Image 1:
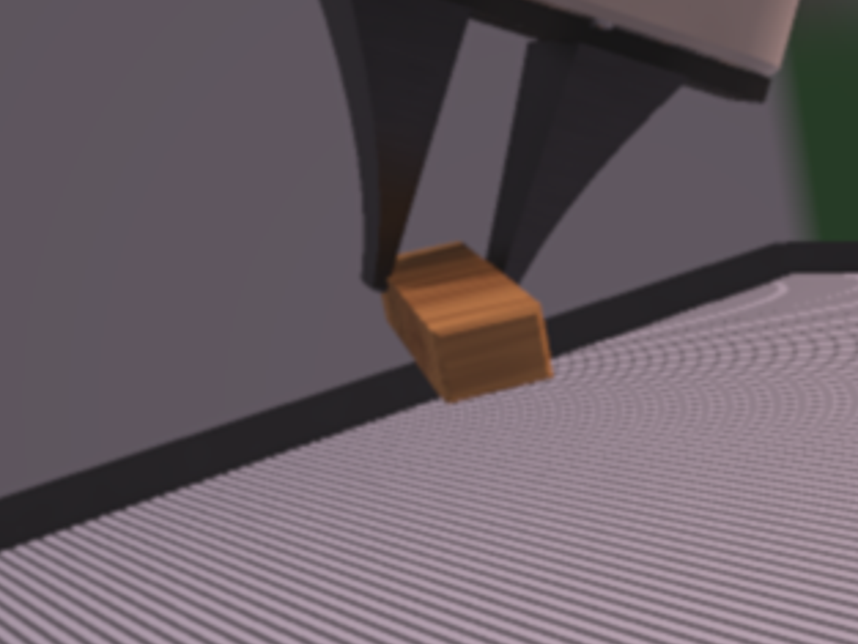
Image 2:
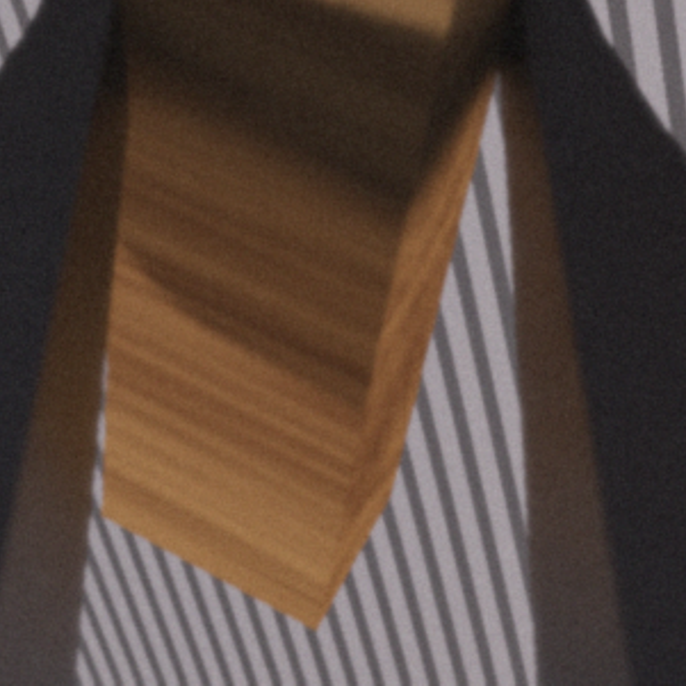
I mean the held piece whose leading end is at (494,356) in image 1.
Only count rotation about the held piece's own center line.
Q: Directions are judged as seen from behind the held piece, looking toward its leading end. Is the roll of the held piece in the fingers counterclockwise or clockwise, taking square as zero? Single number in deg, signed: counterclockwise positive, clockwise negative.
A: -27
